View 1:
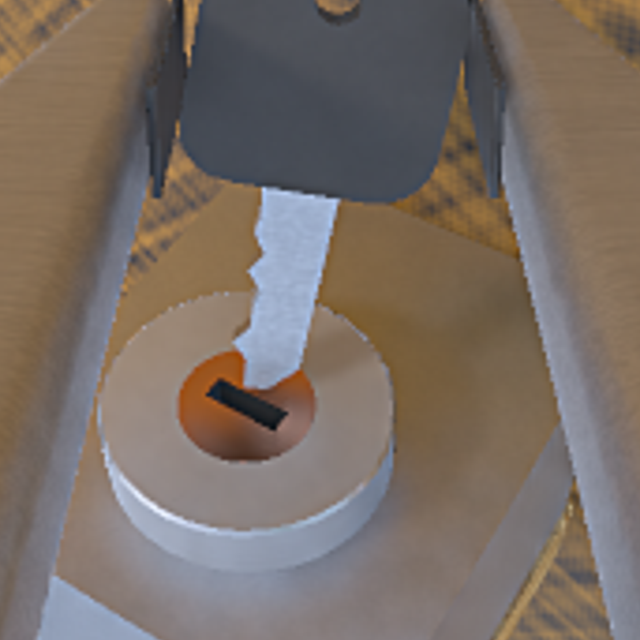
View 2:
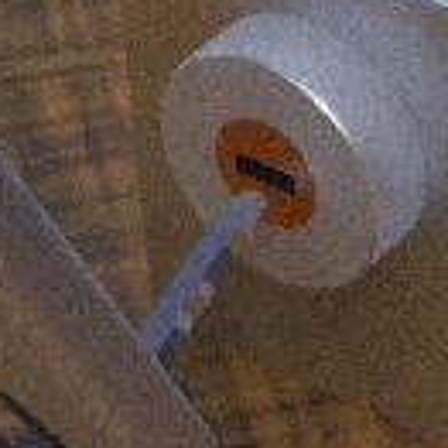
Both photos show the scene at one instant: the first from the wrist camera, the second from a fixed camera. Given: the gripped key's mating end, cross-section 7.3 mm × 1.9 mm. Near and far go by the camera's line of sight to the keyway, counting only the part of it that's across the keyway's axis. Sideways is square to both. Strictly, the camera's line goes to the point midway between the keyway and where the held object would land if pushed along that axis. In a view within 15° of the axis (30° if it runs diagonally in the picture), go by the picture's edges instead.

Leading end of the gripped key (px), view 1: [255, 382]
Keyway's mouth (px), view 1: [246, 404]
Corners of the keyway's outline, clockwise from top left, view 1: [219, 377], [288, 413], [274, 432], [204, 395]
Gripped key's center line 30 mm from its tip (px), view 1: [314, 107]
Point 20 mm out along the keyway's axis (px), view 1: [236, 281]
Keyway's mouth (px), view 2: [265, 173]
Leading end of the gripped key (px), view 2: [257, 195]
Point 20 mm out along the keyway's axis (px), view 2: [142, 275]
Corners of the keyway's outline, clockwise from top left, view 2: [234, 151], [295, 176], [297, 196], [236, 170]
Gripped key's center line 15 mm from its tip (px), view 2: [179, 312]
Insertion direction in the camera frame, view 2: [0.55, -0.50, 0.67]
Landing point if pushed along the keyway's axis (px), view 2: [267, 187]
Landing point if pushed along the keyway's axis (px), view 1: [255, 391]

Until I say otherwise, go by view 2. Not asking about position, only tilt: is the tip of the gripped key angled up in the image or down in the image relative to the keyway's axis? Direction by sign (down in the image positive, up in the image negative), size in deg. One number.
-15.6

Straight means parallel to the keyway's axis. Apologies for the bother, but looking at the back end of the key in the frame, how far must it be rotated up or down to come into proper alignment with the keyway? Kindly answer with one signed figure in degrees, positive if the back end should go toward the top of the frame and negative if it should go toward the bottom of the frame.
+15.6°

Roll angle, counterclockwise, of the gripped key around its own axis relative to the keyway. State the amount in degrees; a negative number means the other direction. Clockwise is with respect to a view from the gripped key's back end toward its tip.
31.0

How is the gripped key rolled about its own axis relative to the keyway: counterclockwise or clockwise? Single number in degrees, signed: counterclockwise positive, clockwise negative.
31.0

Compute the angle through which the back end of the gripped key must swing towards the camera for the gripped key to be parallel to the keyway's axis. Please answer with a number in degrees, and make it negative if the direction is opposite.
17.7

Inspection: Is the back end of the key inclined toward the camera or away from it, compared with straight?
The back end is inclined 17.7° away from the camera.

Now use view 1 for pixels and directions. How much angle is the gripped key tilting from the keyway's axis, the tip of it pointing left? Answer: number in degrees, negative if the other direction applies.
13.1

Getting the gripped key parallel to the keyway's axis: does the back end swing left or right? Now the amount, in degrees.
Left, 13.1 deg
